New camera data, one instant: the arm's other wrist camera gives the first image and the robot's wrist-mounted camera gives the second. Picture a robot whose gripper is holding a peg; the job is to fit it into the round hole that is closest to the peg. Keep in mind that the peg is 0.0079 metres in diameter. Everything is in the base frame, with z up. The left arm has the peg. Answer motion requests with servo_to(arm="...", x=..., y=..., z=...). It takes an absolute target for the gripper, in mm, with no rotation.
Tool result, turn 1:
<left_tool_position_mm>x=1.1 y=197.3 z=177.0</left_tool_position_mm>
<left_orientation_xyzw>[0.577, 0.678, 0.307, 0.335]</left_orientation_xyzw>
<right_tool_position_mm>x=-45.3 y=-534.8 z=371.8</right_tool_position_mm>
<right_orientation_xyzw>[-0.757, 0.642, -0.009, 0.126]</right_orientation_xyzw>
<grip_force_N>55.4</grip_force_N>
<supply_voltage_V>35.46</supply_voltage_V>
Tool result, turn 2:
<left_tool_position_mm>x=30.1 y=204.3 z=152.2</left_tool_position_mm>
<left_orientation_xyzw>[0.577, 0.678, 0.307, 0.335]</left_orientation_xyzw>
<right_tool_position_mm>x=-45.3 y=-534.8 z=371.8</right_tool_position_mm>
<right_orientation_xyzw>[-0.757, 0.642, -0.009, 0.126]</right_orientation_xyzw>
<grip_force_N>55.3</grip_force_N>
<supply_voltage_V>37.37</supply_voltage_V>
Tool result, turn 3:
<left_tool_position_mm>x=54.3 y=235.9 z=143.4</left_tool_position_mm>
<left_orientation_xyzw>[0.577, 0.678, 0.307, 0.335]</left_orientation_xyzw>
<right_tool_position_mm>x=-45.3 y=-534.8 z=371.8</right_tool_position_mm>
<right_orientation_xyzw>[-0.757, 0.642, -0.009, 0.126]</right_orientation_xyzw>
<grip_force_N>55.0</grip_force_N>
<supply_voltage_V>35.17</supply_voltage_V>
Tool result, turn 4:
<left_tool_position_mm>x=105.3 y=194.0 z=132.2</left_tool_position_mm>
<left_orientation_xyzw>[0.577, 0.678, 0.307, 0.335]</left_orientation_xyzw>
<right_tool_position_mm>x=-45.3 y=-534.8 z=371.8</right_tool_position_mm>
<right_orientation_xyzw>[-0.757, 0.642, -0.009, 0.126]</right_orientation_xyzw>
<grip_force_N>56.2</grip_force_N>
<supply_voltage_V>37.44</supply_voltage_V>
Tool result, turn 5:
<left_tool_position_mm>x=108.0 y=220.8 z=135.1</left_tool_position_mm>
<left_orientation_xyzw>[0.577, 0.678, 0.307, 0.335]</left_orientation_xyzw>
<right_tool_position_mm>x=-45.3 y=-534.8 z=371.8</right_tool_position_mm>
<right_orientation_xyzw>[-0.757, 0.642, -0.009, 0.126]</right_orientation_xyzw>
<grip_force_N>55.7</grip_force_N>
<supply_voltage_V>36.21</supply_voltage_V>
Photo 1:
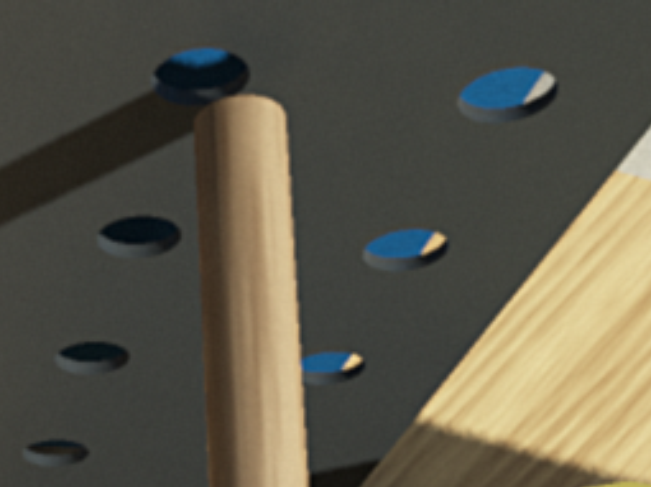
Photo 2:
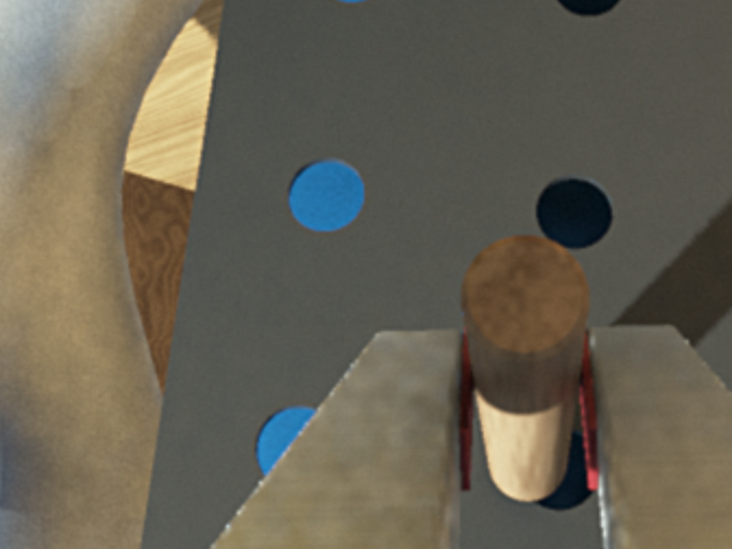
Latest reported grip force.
55.7 N

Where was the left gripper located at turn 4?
x=105.3 y=194.0 z=132.2
